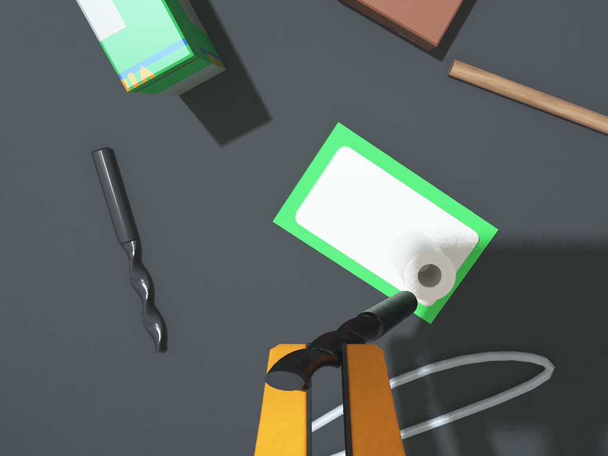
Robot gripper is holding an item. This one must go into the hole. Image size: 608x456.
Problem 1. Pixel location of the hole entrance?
(429, 275)

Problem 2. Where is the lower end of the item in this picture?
(405, 302)

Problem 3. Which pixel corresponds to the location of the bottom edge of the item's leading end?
(405, 312)

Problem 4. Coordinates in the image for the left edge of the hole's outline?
(418, 275)

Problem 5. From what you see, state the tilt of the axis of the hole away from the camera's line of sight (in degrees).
17.0 degrees

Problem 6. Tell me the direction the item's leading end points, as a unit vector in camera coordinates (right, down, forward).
[0.35, -0.04, 0.94]

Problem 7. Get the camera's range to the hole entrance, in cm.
19.5 cm

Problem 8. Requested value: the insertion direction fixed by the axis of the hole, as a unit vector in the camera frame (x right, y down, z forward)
[0.00, -0.17, 0.99]

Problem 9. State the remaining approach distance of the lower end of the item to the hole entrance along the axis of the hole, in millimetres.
36.2 mm

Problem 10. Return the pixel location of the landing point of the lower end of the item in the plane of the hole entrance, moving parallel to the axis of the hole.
(386, 265)

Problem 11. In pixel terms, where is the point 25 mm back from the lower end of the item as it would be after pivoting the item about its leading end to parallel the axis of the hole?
(424, 339)

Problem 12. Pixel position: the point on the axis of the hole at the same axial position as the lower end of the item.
(458, 314)

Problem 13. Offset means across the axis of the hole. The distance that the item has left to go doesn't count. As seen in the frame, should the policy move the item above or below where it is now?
Below

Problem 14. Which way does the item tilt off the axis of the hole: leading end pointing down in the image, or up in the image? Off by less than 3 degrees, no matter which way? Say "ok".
Down

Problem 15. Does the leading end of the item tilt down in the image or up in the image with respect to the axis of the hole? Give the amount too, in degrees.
Down, 7.0 degrees

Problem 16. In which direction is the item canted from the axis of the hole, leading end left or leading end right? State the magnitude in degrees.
Right, 20.5 degrees

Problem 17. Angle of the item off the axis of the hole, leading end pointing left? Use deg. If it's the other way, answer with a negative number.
-20.5

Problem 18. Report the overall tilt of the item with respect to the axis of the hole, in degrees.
21.7 degrees
